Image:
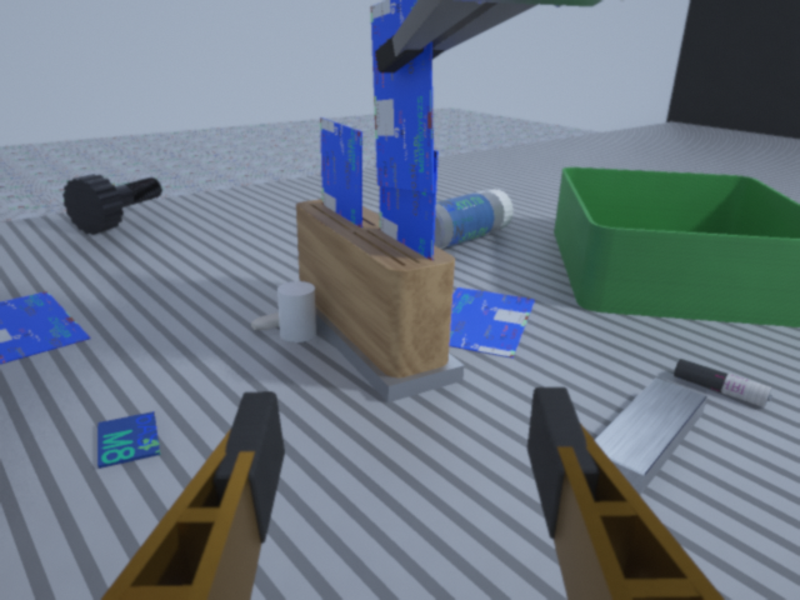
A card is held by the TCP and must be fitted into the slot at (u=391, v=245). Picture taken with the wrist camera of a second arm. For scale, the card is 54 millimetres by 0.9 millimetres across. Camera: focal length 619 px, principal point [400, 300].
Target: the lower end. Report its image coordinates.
[403, 189]
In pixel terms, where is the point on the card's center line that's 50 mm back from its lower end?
[400, 80]
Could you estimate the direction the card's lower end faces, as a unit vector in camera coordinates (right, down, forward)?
[0.03, 0.96, 0.27]
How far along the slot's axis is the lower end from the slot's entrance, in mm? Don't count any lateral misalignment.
29.4 mm
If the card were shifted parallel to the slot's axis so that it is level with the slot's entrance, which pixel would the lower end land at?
[402, 246]
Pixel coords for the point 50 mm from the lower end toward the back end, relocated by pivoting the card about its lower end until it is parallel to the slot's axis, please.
[406, 80]
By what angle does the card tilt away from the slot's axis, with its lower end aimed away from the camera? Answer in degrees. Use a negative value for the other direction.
-8
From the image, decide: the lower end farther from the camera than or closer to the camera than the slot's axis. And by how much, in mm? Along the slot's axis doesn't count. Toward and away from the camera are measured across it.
Closer, 1.6 mm
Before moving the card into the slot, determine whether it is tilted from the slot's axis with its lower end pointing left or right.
Right
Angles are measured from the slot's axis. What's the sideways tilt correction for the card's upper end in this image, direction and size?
Right, 3°
